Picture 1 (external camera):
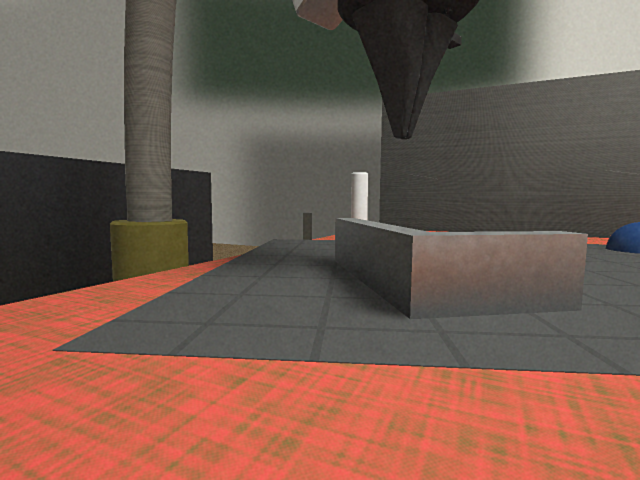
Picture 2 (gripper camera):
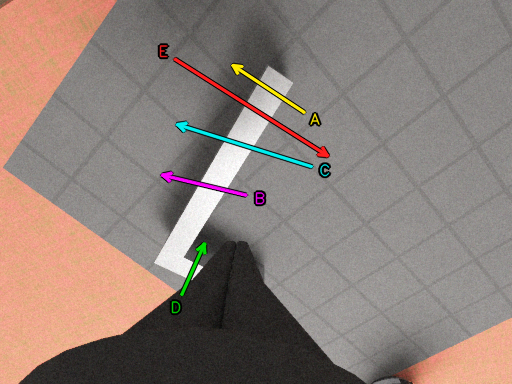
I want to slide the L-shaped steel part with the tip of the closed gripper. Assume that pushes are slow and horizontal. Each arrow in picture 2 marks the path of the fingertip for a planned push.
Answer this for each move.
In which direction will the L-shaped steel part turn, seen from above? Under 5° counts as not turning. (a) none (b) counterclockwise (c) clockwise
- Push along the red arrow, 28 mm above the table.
c
